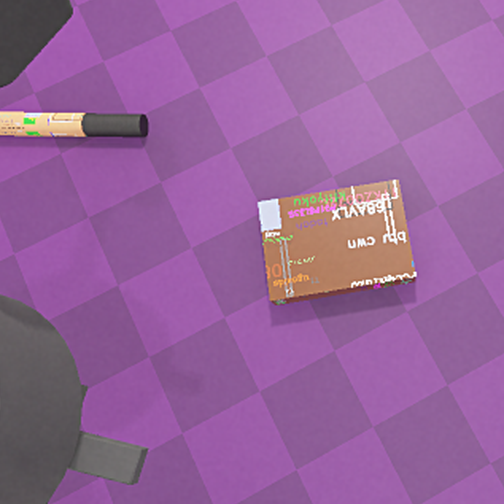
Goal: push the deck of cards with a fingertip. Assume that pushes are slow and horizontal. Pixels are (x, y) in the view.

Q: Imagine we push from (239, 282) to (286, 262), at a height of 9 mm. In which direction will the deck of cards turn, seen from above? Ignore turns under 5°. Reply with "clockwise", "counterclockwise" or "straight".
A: straight
